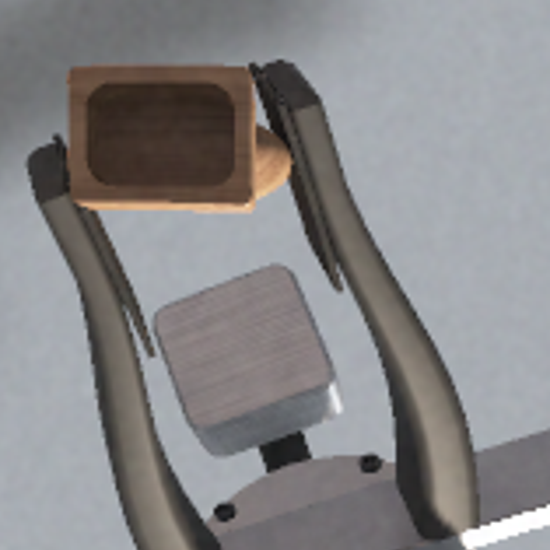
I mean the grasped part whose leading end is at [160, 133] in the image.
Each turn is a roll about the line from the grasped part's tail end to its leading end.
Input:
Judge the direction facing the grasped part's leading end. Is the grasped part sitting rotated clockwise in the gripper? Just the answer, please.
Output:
Yes
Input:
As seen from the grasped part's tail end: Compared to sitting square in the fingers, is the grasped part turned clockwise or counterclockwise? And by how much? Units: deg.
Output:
Counterclockwise, 22°
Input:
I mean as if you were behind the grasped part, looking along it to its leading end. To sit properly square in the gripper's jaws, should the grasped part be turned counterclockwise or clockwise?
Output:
Clockwise
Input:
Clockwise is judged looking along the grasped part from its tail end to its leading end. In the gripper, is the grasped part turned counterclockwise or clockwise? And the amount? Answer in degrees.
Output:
Counterclockwise, 22°
